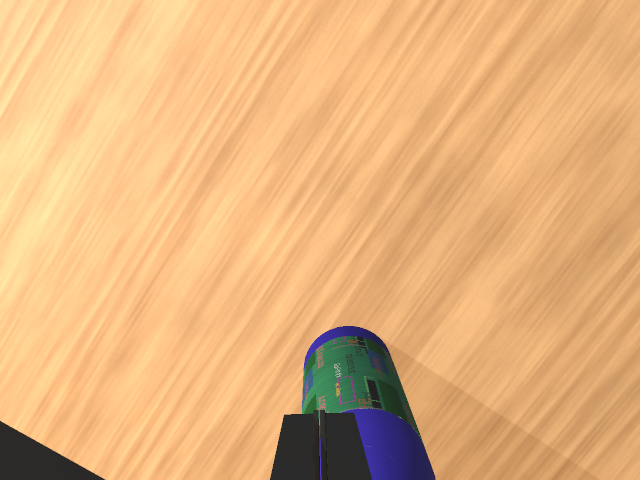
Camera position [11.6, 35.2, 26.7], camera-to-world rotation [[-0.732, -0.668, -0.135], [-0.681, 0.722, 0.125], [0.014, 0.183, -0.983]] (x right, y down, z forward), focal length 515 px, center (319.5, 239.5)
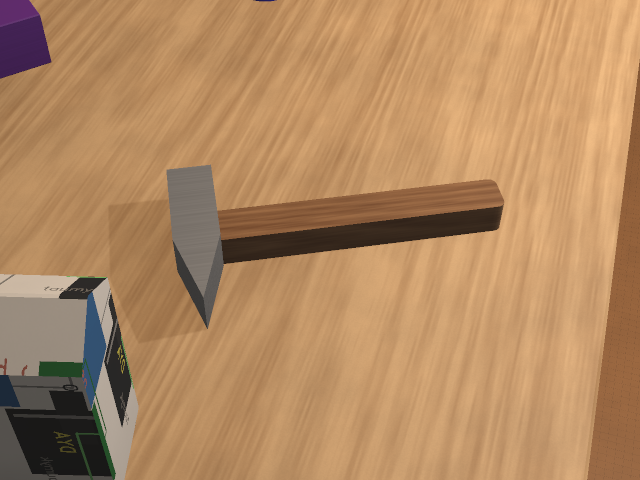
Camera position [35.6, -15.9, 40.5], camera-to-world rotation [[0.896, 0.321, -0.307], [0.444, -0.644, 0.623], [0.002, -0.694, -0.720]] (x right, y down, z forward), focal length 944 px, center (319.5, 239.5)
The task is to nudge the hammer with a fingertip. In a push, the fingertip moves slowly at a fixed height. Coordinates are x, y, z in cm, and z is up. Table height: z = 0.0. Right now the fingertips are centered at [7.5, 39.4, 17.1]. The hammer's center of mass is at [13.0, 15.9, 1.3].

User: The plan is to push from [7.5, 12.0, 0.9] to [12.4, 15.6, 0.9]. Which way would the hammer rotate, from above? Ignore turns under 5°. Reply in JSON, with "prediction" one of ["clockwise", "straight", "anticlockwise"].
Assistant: {"prediction": "straight"}
